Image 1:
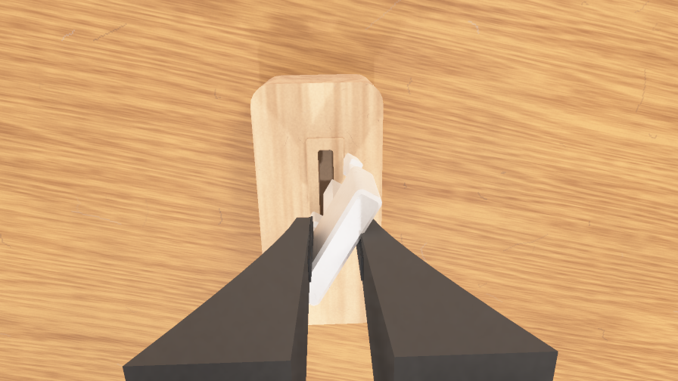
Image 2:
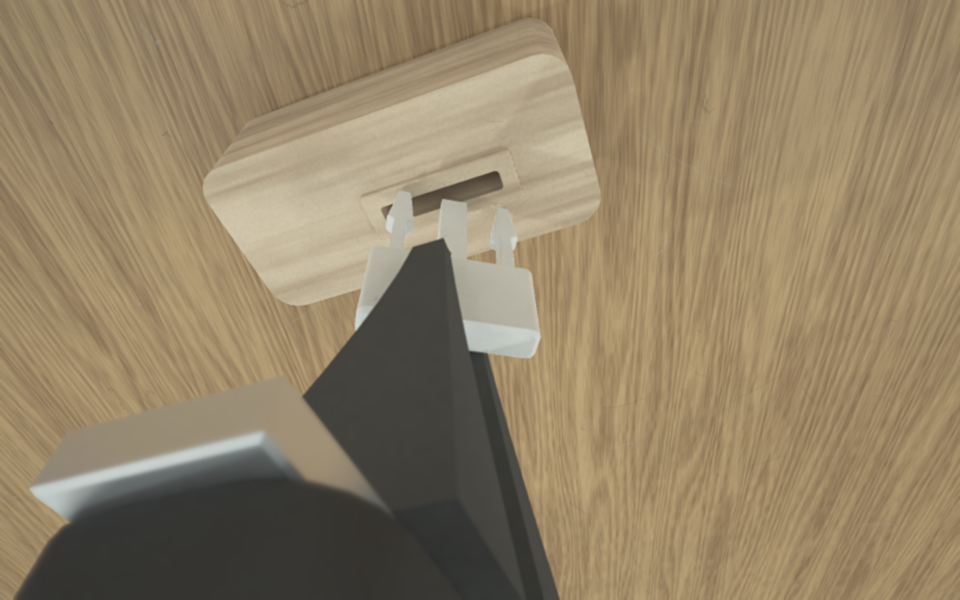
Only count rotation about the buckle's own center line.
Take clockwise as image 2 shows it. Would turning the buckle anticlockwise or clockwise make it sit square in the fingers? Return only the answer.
anticlockwise

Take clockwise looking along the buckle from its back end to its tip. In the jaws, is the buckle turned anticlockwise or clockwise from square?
clockwise
